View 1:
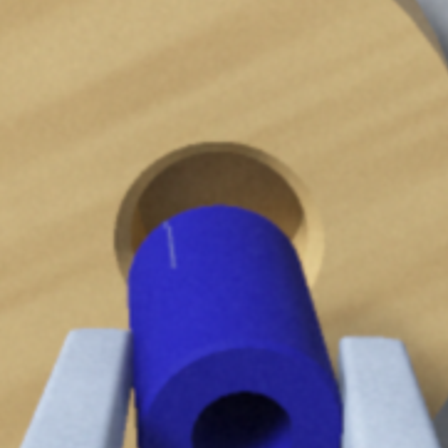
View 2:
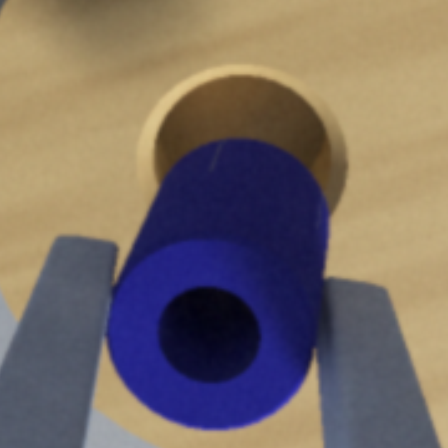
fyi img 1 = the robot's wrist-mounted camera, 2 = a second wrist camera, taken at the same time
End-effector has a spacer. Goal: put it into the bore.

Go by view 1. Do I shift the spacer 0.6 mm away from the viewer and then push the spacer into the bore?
Not yet. Swing the spacer's tail end 6° to the left and 3° toward the viewer, pivoting on its tip. Then make that move, and slide it straight in.
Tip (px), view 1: (216, 287)
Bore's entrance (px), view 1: (218, 241)
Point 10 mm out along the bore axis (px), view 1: (216, 281)
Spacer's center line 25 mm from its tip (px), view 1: (242, 434)
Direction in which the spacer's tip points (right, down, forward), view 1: [-0.09, -0.34, 0.94]
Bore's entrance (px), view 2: (242, 165)
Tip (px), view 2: (240, 223)
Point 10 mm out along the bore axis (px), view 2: (242, 204)
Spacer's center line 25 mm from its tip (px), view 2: (209, 333)
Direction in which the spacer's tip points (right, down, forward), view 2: [0.11, -0.22, 0.97]
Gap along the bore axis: 12.9 mm
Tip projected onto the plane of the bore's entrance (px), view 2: (240, 170)
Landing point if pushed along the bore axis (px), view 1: (219, 235)

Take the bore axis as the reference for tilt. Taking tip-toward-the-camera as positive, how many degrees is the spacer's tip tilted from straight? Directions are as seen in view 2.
-4 degrees

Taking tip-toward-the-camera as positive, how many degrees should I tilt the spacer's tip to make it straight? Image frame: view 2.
4 degrees

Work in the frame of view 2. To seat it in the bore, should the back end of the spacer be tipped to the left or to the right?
right

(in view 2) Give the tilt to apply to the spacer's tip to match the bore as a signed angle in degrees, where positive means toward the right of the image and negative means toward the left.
-6°
